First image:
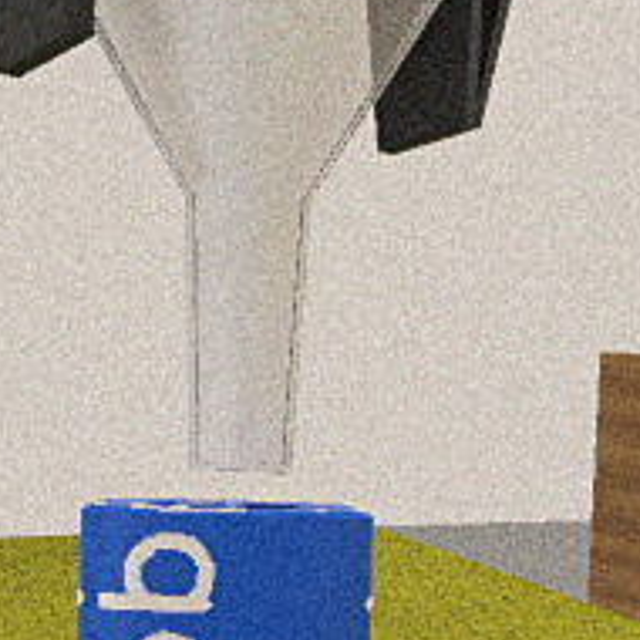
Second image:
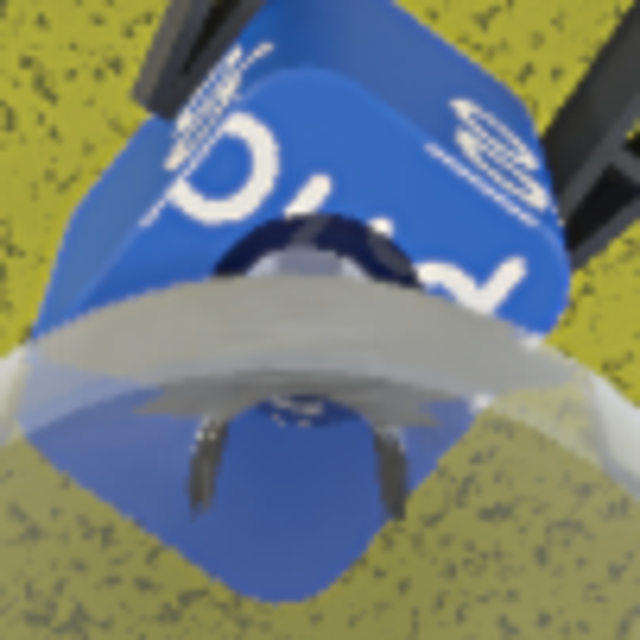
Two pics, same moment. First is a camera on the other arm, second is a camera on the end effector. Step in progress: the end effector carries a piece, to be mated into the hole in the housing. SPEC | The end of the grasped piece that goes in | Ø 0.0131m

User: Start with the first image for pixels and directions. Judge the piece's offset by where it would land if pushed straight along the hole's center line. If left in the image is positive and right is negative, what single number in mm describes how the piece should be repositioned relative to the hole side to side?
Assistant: +1 mm
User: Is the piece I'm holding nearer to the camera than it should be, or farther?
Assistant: It's nearer than it should be.
